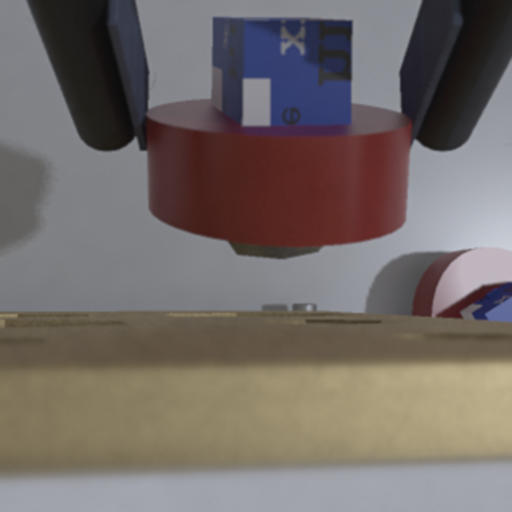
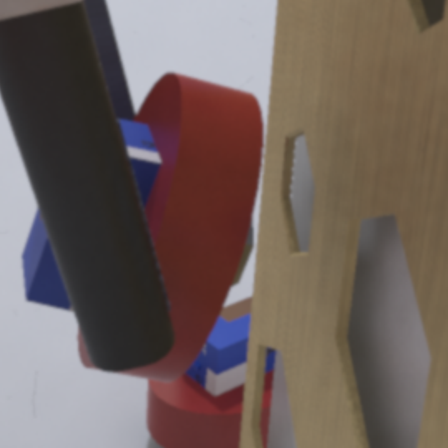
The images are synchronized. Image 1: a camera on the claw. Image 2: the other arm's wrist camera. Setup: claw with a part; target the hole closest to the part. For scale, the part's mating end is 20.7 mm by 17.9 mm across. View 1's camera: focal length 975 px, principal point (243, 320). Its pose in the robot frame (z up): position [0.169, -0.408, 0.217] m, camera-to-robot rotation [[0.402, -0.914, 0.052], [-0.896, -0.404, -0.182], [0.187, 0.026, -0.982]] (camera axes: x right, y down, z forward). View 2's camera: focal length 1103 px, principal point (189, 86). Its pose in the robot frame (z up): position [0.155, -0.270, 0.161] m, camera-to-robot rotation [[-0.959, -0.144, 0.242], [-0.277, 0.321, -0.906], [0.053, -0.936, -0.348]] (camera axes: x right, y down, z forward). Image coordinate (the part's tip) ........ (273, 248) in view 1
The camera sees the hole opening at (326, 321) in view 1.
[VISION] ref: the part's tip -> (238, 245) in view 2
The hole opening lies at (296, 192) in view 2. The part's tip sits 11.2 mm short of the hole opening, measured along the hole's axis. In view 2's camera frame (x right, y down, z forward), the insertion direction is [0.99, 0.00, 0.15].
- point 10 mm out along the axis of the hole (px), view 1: (326, 254)
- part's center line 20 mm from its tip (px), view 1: (275, 116)
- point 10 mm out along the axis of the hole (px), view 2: (240, 193)
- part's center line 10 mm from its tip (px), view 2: (184, 233)
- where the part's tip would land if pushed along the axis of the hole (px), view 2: (301, 244)
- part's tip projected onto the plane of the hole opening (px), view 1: (273, 320)
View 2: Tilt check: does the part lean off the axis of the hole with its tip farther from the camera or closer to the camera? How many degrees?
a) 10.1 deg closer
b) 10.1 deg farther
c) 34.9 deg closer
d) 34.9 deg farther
b
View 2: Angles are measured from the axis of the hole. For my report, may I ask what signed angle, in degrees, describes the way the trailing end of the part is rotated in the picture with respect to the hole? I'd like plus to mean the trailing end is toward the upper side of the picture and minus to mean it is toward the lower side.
+13.0°
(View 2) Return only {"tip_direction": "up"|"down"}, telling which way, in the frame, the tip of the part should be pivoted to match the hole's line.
{"tip_direction": "up"}
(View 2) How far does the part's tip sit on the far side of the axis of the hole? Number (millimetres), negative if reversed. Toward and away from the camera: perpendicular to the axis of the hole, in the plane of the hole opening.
-3
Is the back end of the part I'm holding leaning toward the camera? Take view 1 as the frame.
Yes.
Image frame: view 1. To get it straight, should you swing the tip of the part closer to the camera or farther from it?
closer
